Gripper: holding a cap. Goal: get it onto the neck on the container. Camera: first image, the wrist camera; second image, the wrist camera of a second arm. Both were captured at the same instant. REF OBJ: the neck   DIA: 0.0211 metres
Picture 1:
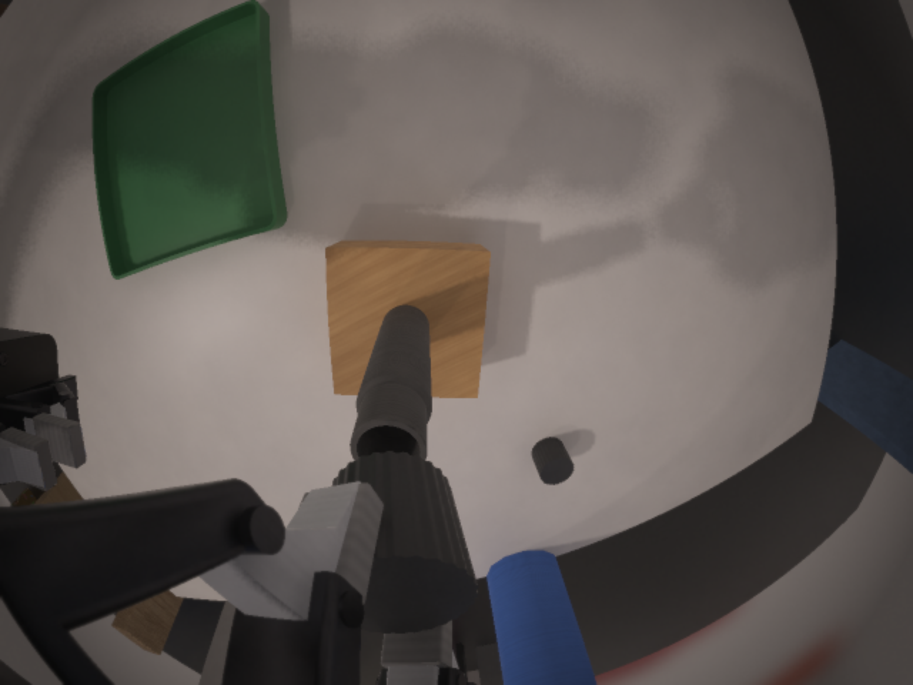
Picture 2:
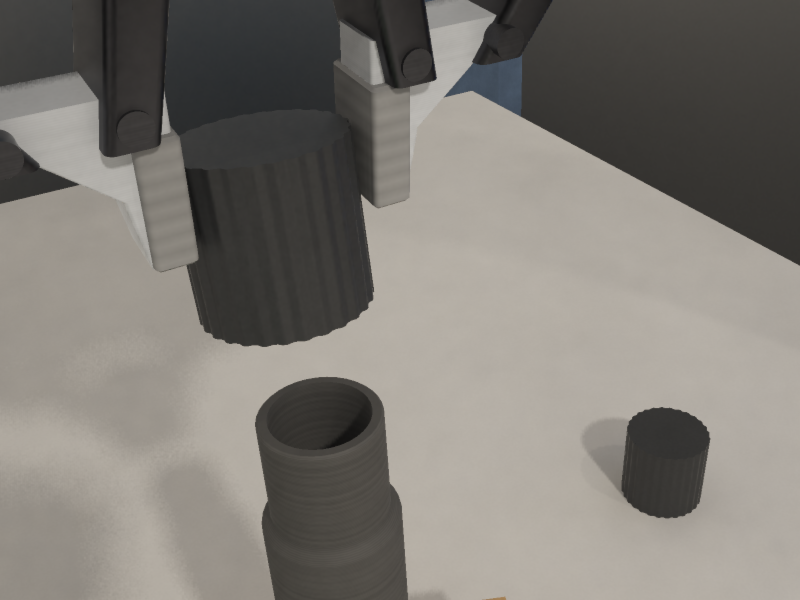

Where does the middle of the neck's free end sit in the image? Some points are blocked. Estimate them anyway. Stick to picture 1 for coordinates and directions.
(388,451)
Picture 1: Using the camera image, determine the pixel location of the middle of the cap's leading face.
(391,499)
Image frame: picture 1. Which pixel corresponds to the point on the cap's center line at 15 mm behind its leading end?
(394,552)
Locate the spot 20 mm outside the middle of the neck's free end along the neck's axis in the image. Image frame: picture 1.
(382,506)
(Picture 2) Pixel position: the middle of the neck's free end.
(319,414)
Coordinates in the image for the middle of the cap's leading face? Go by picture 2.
(287,302)
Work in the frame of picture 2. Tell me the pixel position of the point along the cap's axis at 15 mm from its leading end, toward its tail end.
(270,211)
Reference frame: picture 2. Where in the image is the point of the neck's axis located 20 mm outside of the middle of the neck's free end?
(306,311)
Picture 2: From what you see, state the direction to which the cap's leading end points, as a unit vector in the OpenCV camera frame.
[0.11, 0.89, 0.45]
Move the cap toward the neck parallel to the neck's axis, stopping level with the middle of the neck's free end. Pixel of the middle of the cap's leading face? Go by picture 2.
(301,408)
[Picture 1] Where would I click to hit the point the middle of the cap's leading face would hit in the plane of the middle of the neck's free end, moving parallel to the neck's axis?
(396,443)
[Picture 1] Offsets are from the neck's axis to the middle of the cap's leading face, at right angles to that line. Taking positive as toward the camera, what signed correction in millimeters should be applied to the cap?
-3.1 mm
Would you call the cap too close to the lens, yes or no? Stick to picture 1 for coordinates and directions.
Yes
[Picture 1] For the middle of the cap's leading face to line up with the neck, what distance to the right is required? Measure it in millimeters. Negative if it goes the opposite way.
-1.8
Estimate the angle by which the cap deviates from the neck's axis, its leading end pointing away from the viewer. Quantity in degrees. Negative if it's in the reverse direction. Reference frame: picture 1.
3
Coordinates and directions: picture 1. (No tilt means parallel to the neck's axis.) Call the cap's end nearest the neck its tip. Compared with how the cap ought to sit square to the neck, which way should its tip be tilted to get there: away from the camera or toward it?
Toward it
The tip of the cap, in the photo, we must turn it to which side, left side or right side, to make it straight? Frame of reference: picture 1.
right
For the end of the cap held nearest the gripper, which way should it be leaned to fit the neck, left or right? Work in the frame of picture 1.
left
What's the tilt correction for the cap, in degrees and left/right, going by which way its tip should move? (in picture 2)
3° left
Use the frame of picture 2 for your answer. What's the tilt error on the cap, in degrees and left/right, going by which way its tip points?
3° right
